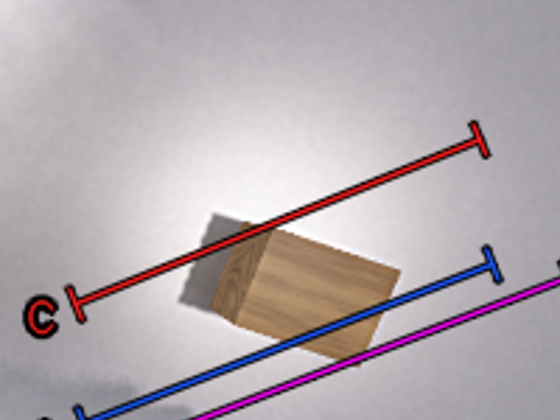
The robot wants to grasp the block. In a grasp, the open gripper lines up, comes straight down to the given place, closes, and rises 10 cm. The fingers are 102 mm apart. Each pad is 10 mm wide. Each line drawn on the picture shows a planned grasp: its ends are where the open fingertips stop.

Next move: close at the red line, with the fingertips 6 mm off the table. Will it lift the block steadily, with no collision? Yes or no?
No
